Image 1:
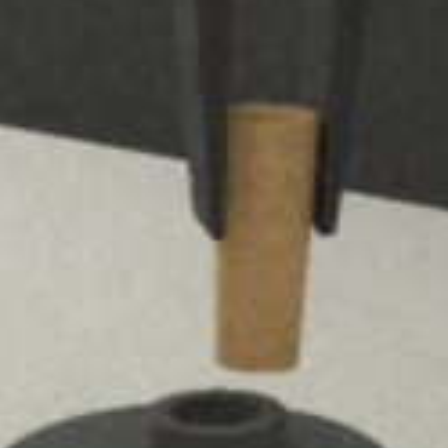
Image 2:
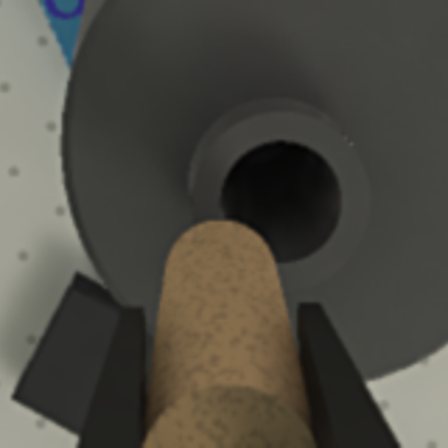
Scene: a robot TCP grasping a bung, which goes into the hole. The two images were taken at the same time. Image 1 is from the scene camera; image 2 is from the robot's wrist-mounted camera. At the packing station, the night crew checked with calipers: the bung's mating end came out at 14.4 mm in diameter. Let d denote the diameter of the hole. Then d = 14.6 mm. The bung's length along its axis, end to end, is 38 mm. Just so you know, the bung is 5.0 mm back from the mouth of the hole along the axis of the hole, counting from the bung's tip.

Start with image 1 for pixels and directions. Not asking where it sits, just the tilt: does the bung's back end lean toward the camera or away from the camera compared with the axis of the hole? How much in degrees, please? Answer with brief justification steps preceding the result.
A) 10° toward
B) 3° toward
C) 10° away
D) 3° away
If it were straight, the bung would be seen about 72° from end-on
It's seen about 75° from end-on
Its back end leans 75 - 72 = 3° away from the camera, so its tip points toward the camera
So: D
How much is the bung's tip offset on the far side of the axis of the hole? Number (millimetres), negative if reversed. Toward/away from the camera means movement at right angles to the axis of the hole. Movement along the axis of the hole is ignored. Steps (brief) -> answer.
Image 1: tip at [257, 362], hole at [215, 410]
Image 2: tip at [220, 275], hole at [281, 201]
Let g be the gap along the axis, d the offset away from image 1's camera, and s the offset to the right in image 1
s ≈ 6.4 mm
In image 1 it looks 7.2 mm out along the axis: 0.95 g + 0.32 d = 7.2
In image 2 it looks 5.1 mm out along the axis: 0.34 g + 0.81 d - 0.47 s = 5.1
Solving: g = 4.9 mm, d = 8.0 mm
So: 8.0
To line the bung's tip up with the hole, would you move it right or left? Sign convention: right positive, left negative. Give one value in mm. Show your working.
Tip at [257, 362], hole at [215, 410]
Gap along the axis ≈ 5.0 mm
Pushed straight in, it lands at [257, 394]
Its miss has a component of 41.6 px right
Scale that way ≈ 6.52 px/mm
Offset = 41.6 / 6.52 = 6.4 mm
So: -6.4
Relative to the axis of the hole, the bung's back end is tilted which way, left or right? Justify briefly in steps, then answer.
Tip at [257, 362]
30 mm back along its center line: [265, 165]
If it were straight, that would be at [256, 167]
The difference has a component of 9.6 px right
At about 6.71 px/mm, that's 9.6 / 6.71 = 1.4 mm
Its back end leans asin(1.4 / 30) = 3° that way, so its tip points left
So: right
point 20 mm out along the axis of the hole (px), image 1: [214, 281]
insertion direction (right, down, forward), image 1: [0.01, 0.90, 0.43]
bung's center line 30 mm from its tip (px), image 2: [227, 422]
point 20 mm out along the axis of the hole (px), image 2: [305, 268]
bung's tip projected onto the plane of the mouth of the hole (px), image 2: [217, 258]
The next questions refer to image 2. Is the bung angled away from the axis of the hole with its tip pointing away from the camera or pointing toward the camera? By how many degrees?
toward, 1°
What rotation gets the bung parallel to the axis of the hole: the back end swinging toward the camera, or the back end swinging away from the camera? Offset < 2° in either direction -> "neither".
neither
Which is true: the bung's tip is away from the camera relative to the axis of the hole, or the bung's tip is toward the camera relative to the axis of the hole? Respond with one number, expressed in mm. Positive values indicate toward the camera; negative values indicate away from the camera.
-4.4
